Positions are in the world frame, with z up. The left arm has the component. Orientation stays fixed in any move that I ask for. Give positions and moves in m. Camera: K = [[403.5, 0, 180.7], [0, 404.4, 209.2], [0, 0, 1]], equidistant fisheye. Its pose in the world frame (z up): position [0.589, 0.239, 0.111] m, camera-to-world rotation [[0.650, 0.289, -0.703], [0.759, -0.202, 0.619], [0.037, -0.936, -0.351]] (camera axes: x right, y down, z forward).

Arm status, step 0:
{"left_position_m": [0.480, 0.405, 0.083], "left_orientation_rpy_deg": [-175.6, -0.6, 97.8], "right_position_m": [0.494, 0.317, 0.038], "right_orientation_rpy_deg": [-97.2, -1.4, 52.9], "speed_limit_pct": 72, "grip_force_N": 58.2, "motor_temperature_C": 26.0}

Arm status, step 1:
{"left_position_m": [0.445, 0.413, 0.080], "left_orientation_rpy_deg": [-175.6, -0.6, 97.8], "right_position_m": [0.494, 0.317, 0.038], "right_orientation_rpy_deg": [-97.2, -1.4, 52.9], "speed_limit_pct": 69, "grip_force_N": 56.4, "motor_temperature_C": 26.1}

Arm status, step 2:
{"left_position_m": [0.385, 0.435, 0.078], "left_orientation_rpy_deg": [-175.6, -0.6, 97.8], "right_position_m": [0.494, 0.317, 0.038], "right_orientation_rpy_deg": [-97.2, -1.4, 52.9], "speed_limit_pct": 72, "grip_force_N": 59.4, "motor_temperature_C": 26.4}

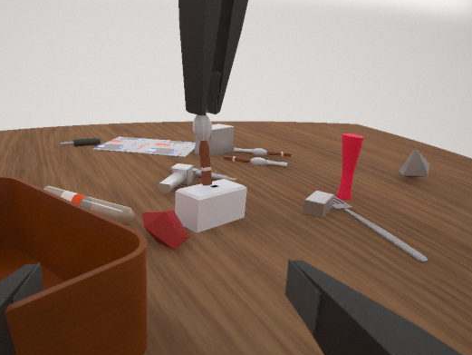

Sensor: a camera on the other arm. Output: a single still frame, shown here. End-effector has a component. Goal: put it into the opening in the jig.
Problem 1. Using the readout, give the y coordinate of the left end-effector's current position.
0.435 m
